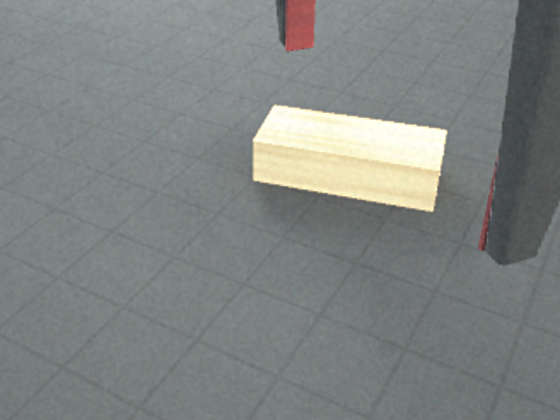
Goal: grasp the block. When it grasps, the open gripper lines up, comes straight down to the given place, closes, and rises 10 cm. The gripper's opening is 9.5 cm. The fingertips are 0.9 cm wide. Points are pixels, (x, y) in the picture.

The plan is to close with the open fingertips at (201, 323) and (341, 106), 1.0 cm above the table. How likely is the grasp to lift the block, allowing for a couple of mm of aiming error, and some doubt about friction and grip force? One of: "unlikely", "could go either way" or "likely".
could go either way
